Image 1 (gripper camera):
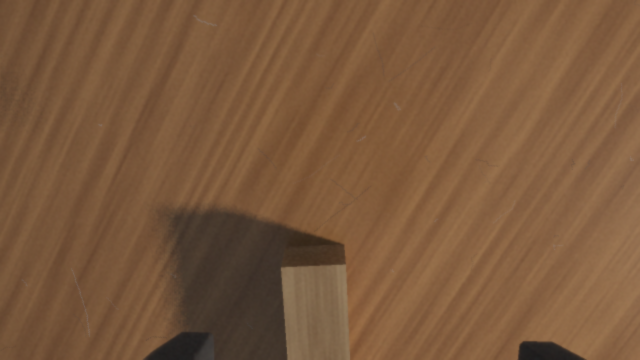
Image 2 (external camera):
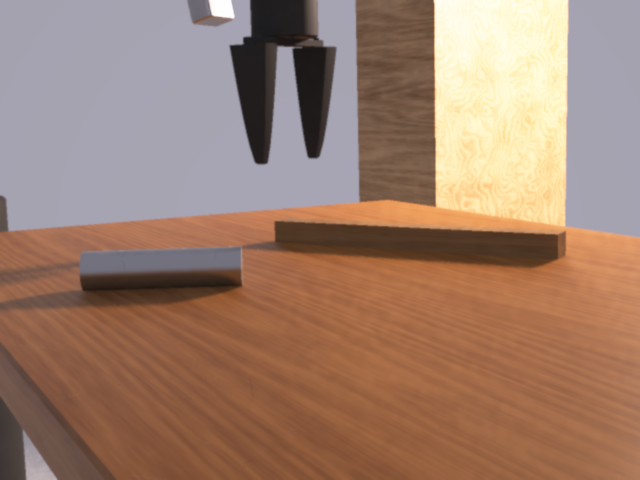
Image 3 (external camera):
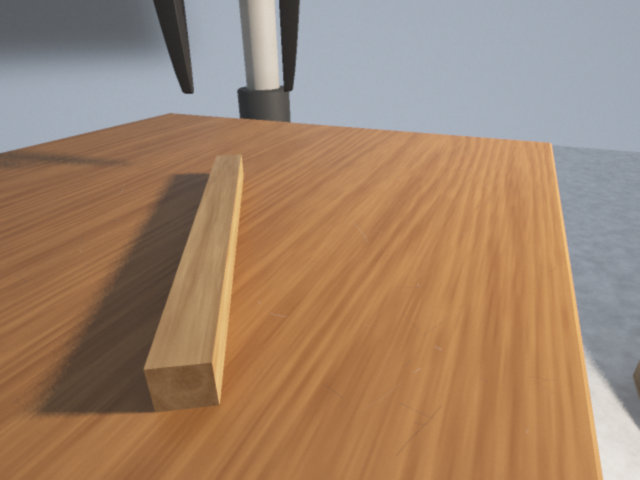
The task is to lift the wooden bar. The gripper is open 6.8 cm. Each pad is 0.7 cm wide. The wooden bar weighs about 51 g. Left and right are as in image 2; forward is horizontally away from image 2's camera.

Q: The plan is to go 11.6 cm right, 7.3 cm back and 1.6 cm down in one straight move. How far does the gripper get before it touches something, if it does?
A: All the way
